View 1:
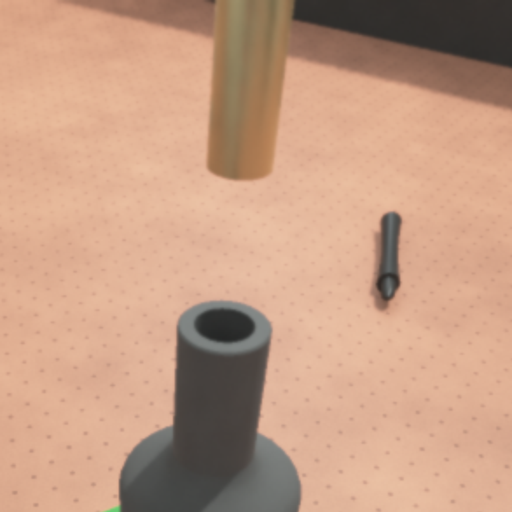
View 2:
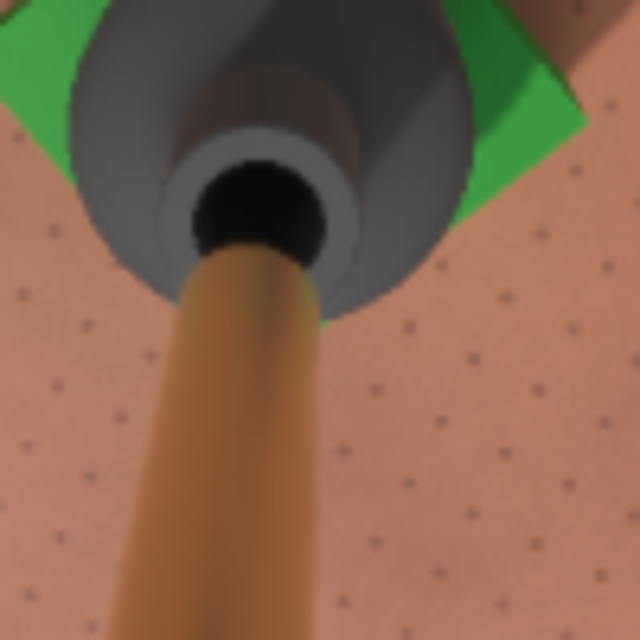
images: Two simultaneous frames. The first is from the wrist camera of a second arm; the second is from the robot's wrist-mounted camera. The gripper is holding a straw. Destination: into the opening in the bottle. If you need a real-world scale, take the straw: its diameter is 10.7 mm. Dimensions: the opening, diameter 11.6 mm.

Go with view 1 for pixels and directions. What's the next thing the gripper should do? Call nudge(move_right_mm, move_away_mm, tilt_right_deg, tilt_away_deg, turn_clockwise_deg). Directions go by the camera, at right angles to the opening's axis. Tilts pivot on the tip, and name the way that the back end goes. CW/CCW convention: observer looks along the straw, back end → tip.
nudge(-0.1, -0.1, 0, 0, 0)
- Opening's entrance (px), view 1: [224, 325]
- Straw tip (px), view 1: [239, 166]
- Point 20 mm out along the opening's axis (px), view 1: [234, 222]
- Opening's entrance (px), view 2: [259, 225]
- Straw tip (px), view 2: [248, 313]
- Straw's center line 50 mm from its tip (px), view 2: [222, 541]
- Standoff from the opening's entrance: 29 mm
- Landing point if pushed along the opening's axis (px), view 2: [258, 226]
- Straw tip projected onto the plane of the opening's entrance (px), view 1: [225, 324]

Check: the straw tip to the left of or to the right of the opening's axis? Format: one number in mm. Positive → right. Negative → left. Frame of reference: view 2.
0
